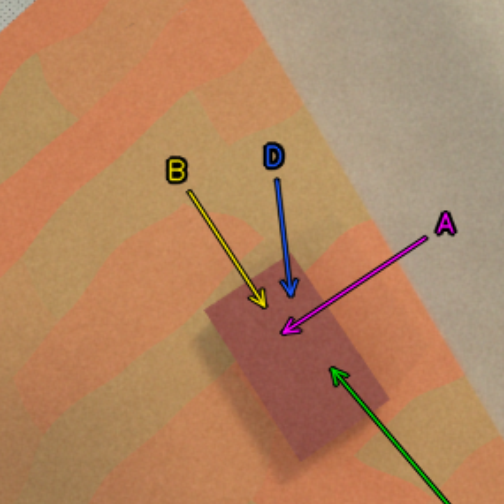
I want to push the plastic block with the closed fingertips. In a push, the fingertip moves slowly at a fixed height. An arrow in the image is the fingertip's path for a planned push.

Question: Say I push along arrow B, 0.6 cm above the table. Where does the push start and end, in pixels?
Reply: From [189, 191] to [264, 305]

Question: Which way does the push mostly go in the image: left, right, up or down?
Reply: down

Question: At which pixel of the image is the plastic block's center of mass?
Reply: [297, 355]

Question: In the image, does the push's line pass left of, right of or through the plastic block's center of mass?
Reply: Through it

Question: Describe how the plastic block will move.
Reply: It slides along with almost no turn.
